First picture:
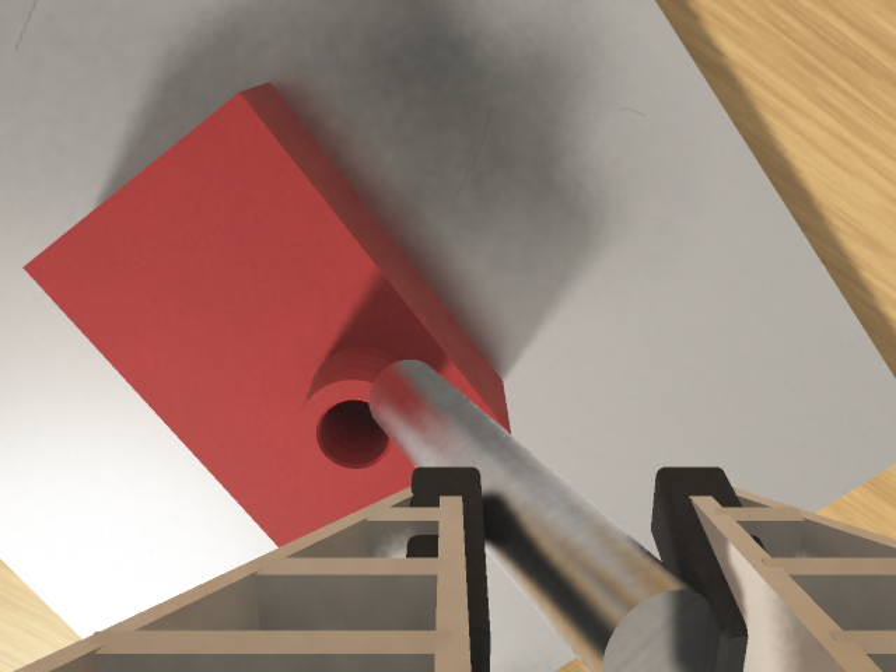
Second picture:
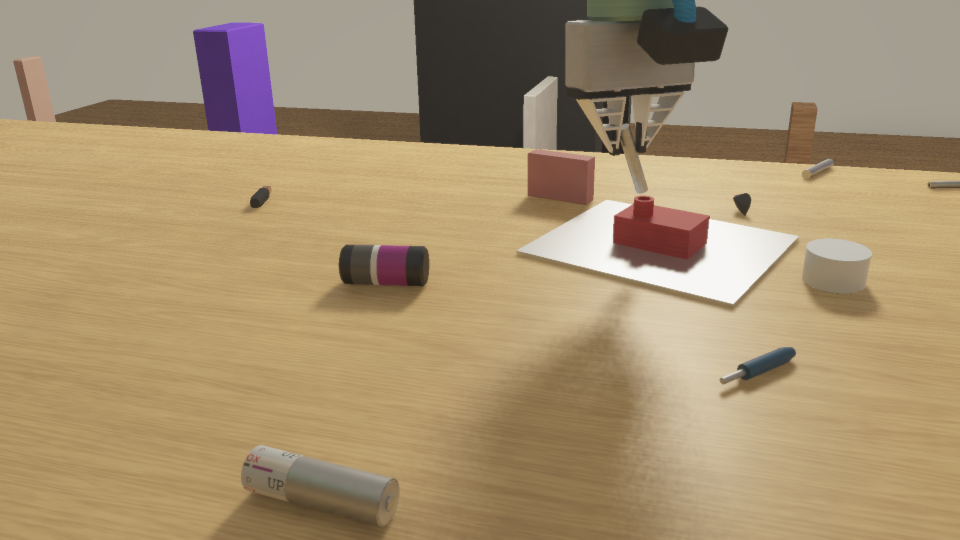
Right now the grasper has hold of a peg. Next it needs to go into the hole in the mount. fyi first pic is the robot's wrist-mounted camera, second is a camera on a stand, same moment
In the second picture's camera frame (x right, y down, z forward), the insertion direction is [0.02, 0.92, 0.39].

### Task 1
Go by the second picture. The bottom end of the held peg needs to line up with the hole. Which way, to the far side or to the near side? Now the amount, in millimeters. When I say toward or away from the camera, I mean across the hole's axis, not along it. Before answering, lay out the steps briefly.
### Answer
The second picture: leading end at (642, 190), hole at (644, 198)
The first picture: leading end at (406, 396), hole at (354, 433)
Let g be the gap along the axis, d the offset away from the second picture's camera, and s the offset to the right in the second picture
s ≈ -1.9 mm
In the second picture it looks 6.2 mm out along the axis: 0.95 g + 0.31 d = 6.2
In the first picture it looks -5.7 mm out along the axis: 0.42 g + 0.87 d - 0.25 s = -5.7
Solving: g = 10.5 mm, d = -12.2 mm
So: far side, 12.2 mm

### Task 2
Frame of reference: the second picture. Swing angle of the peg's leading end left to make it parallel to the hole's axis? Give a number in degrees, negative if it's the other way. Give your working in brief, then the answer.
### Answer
Leading end at (642, 190)
50 mm back along its center line: (624, 133)
If it were straight, that would be at (646, 126)
The difference has a component of 20.7 px left
At about 1.37 px/mm, that's 20.7 / 1.37 = 15.1 mm
Its tail end leans asin(15.1 / 50) = 18° that way, so its leading end points right
So: 18

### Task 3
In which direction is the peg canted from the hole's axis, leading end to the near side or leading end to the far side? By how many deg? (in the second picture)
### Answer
far side, 12°
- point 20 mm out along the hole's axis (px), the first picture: (338, 505)
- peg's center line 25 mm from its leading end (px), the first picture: (488, 478)
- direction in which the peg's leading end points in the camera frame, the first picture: [-0.36, -0.26, 0.89]
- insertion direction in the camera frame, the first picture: [0.00, -0.32, 0.95]
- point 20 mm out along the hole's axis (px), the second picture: (645, 174)
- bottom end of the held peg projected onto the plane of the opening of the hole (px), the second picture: (641, 203)
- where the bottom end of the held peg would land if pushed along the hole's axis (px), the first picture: (409, 367)

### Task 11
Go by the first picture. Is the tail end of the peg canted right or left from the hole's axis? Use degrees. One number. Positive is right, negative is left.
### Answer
21

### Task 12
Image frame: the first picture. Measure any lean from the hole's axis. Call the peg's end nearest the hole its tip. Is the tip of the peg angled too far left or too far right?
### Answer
Too far left

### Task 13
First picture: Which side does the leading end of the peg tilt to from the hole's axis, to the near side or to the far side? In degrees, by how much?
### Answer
far side, 6°

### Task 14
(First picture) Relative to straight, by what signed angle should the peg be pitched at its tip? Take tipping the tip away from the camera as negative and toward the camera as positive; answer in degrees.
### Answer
+6°
